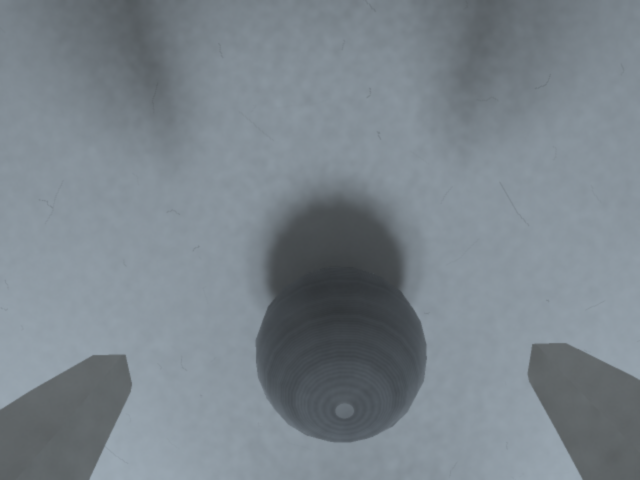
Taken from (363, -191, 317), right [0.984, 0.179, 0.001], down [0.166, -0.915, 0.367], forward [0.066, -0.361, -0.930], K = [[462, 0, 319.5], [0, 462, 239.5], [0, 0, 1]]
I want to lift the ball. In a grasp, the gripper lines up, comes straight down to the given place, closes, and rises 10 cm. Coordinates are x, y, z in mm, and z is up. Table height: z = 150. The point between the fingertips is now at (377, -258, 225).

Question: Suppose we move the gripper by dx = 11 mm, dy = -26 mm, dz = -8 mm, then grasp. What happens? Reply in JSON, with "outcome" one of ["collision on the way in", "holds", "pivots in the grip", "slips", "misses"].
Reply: {"outcome": "misses"}

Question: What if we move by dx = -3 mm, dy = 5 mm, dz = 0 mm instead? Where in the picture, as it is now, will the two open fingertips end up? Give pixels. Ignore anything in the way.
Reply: (116, 350) and (524, 340)

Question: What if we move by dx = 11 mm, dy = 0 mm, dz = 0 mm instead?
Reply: (173, 376) and (572, 366)

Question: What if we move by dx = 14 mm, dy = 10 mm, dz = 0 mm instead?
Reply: (188, 343) and (600, 332)

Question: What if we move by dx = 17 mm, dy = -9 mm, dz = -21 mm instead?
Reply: (215, 356) and (545, 348)
